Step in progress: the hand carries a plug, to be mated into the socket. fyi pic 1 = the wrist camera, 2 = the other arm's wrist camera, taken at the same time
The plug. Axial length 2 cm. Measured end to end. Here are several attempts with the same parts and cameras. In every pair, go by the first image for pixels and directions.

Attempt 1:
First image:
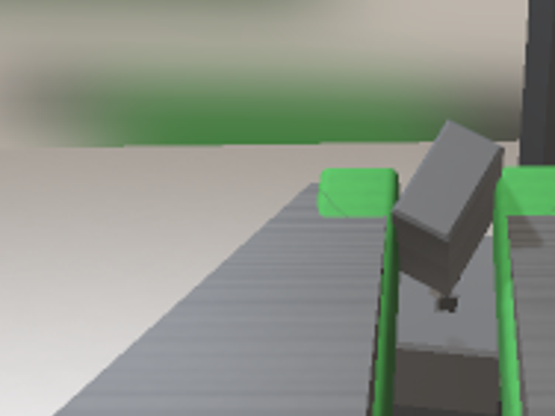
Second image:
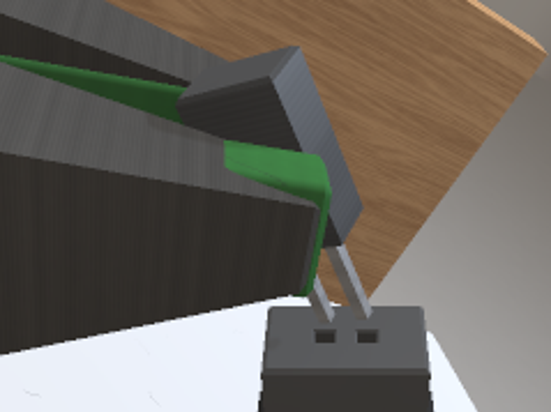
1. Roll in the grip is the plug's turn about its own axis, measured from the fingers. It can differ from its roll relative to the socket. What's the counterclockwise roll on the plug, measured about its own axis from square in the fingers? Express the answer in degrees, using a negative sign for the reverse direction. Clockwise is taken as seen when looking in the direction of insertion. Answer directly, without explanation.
-29
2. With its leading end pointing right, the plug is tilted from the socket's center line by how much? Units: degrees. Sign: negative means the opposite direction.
0
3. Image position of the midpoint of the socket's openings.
[450, 287]
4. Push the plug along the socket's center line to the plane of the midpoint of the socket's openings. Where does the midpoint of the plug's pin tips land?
[447, 286]
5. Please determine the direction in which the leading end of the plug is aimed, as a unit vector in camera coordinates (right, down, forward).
[0.01, 0.33, 0.95]
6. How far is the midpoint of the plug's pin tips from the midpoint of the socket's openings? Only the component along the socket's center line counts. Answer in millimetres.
1.6 mm

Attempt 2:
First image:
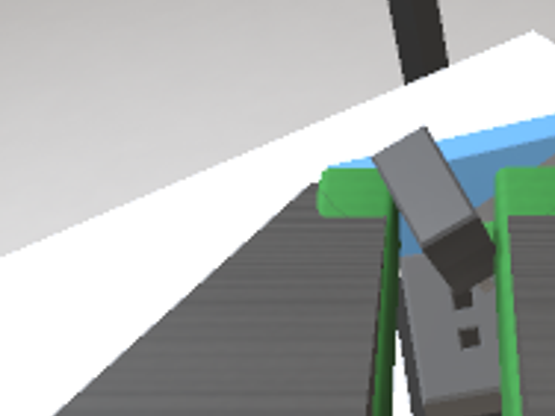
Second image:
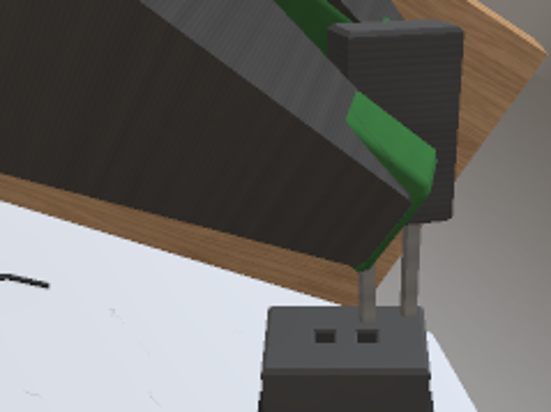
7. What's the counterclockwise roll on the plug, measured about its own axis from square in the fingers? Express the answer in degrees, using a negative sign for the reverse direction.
28
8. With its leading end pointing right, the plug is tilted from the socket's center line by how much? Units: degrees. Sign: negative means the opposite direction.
10
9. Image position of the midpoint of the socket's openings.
[467, 318]
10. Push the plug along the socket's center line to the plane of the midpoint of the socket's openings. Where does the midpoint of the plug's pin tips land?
[477, 279]
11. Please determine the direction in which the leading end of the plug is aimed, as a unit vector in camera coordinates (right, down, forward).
[0.22, 0.28, 0.93]
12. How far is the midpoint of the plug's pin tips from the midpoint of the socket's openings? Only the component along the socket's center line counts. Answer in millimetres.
2.7 mm
